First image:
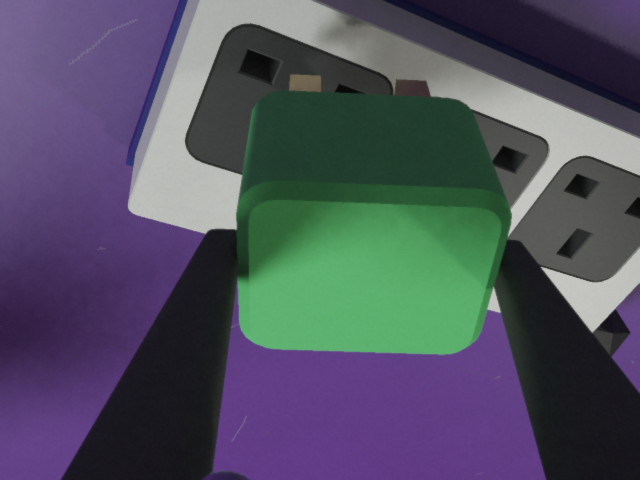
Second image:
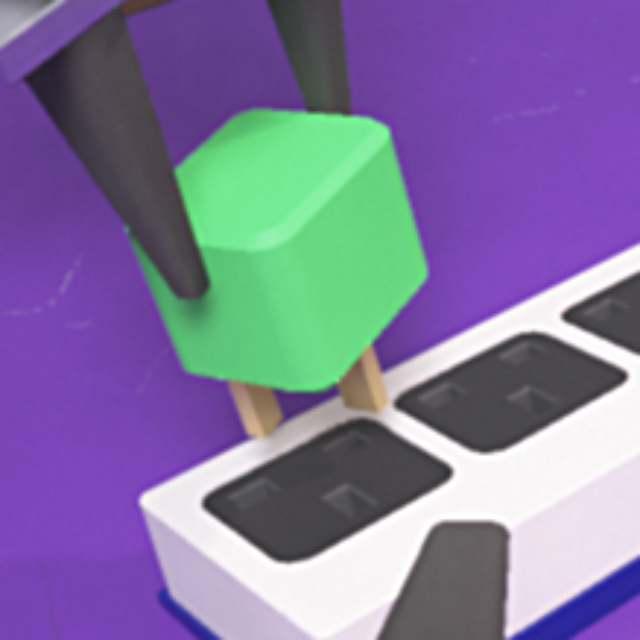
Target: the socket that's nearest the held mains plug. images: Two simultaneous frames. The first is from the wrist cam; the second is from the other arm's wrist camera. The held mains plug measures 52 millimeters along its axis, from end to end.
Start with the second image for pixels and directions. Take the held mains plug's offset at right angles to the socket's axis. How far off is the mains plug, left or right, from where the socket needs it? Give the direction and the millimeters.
5.4 mm right
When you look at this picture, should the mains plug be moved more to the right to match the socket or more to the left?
left
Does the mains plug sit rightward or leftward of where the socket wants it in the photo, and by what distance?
Rightward, 5.4 mm
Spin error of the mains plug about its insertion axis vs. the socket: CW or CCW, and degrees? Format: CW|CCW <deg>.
CCW 22
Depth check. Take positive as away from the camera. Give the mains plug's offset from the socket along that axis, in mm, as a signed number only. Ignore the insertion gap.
+12.5
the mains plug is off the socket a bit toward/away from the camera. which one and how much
away, 12.5 mm
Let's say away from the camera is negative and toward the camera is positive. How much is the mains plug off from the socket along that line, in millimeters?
-12.5 mm
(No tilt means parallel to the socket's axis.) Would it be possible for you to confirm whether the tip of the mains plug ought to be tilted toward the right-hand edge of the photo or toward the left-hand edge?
It ought to be tilted toward the left-hand edge.
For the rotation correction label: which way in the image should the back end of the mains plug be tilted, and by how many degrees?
Right, 5°
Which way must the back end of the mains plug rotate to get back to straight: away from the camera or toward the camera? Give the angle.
Away from the camera, 5°
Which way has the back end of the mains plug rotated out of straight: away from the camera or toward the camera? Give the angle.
Toward the camera, 5°
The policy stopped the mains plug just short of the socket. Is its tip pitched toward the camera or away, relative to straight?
Its tip is pitched away from the camera.
